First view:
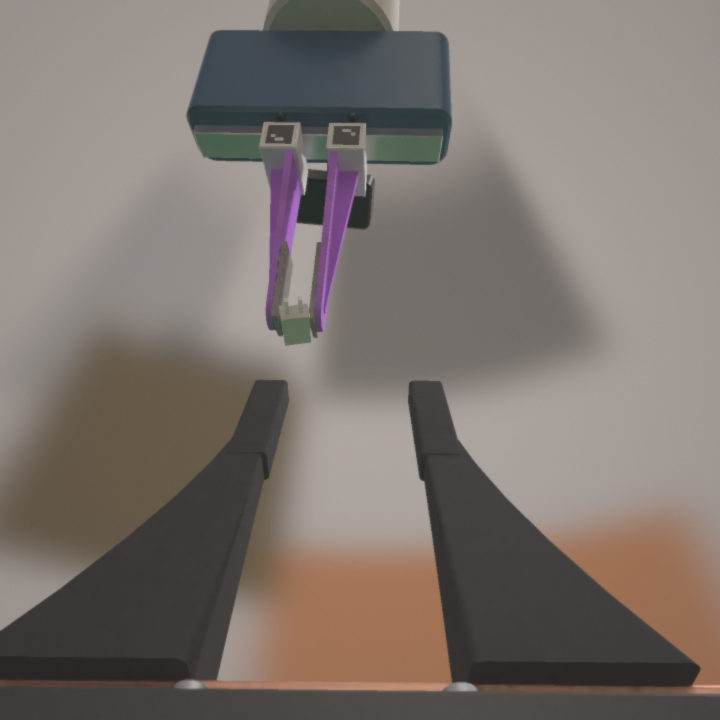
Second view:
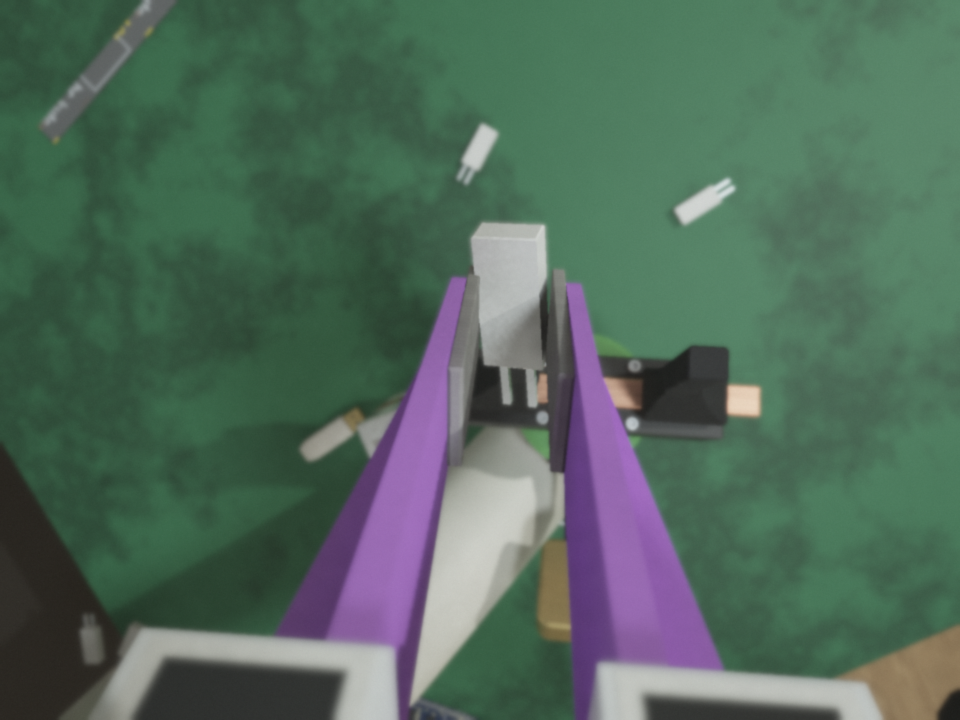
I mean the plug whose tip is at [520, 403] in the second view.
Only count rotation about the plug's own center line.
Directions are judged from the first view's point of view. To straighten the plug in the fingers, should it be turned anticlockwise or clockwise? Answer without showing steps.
clockwise
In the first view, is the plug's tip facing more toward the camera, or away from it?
toward
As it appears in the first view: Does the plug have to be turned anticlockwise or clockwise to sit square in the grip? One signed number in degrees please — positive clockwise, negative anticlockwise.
+13
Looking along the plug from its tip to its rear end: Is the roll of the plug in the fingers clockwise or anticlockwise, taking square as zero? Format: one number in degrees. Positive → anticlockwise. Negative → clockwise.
+13
